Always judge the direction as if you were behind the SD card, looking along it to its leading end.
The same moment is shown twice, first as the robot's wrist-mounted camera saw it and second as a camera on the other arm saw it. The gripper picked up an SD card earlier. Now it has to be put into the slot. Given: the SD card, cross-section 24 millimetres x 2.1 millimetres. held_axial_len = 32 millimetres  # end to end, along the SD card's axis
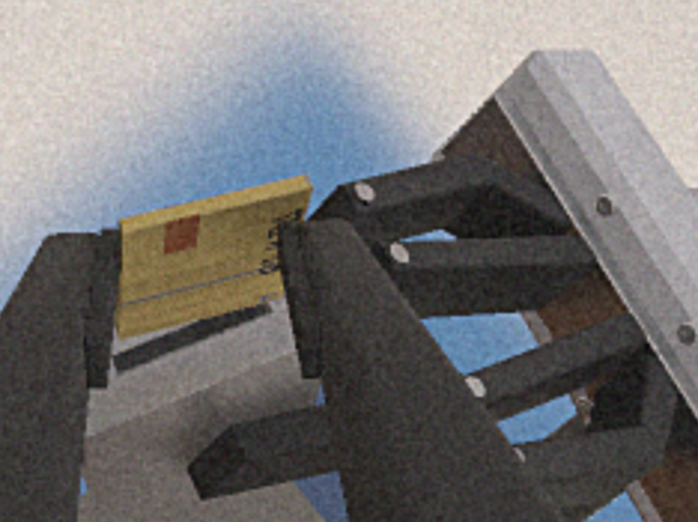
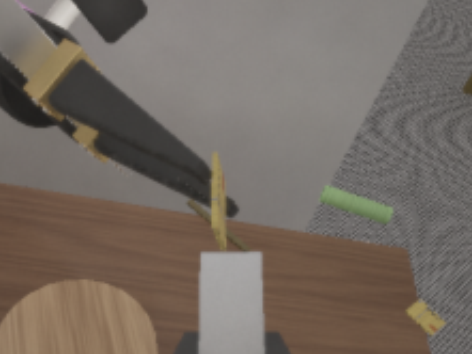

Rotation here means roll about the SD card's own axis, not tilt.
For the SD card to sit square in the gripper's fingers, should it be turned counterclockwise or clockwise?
Clockwise

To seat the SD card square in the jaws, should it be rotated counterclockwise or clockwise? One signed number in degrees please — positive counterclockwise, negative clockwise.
-15
